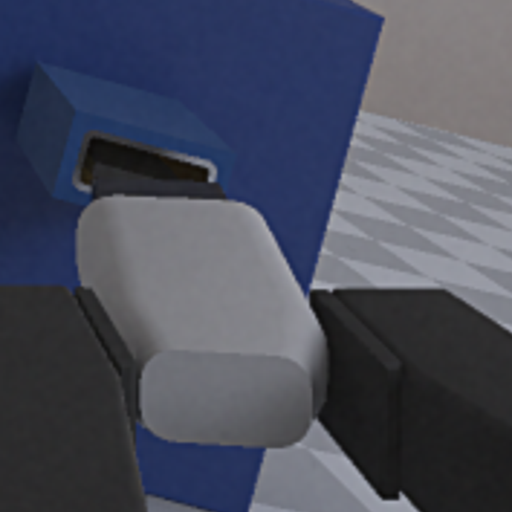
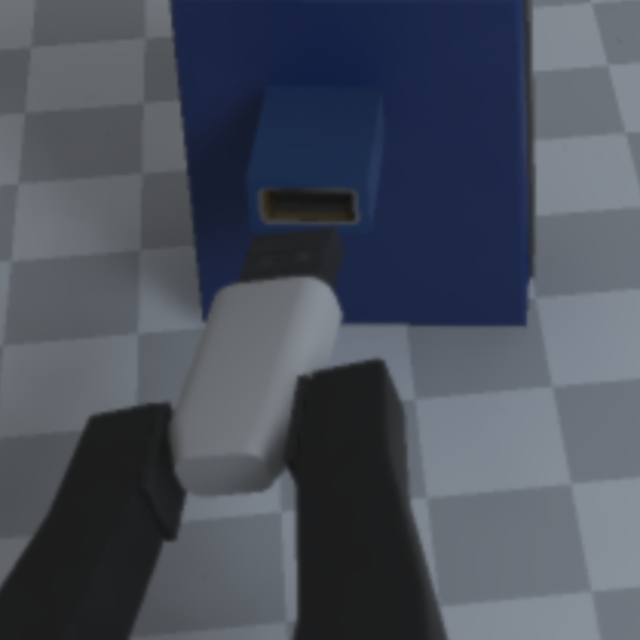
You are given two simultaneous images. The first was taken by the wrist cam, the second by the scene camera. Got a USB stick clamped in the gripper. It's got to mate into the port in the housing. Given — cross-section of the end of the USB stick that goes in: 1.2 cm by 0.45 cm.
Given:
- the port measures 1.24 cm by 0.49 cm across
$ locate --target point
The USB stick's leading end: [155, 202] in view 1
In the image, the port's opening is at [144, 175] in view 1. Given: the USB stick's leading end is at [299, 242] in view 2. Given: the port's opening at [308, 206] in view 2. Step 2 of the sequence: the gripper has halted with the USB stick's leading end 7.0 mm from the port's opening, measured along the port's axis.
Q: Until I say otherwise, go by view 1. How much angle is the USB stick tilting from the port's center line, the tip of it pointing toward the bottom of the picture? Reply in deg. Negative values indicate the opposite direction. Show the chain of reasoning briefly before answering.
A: Tip at [155, 202]
30 mm back along its center line: [201, 332]
If it were straight, that would be at [251, 319]
The difference has a component of 14.8 px toward the bottom of the picture
At about 12.77 px/mm, that's 14.8 / 12.77 = 1.2 mm
Its rear end leans asin(1.2 / 30) = 2° that way, so its tip points toward the top of the picture
=> -2

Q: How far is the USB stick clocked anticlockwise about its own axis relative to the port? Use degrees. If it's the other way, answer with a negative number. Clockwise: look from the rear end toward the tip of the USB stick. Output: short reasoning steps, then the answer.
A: Across its tip, its midline runs from [91, 199] to [220, 205]
Matched to the port, that would run from [93, 183] to [217, 221]
So it's rolled about 15° anticlockwise
=> 15

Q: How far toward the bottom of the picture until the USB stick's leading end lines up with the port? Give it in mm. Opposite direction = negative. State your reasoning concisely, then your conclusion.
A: Tip at [155, 202], port at [144, 175]
Gap along the axis ≈ 7.0 mm
Pushed straight in, it lands at [137, 180]
Its miss has a component of 5.3 px toward the bottom of the picture
Scale that way ≈ 10.0 px/mm
Offset = 5.3 / 10.0 = 0.5 mm
=> -0.5

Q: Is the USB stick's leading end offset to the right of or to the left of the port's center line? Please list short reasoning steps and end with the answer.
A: Tip at [155, 202], port at [144, 175]
Gap along the axis ≈ 7.0 mm
Pushed straight in, it lands at [137, 180]
Its miss has a component of 6.6 px to the left
Scale that way ≈ 10.05 px/mm
Offset = 6.6 / 10.05 = 0.7 mm
=> left

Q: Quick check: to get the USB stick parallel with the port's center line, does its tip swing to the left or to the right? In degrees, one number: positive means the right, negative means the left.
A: -7

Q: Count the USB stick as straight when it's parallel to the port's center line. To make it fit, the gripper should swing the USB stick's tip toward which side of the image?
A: Left
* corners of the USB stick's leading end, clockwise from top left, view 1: [91, 176], [220, 181], [219, 228], [91, 222]
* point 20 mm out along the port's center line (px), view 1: [199, 241]
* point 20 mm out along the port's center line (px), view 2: [291, 301]
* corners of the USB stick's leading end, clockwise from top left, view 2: [252, 235], [335, 224], [346, 249], [264, 260]
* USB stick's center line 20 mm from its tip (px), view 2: [264, 348]
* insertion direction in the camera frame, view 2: [0.04, -0.50, 0.86]
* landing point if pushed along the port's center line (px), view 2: [305, 210]
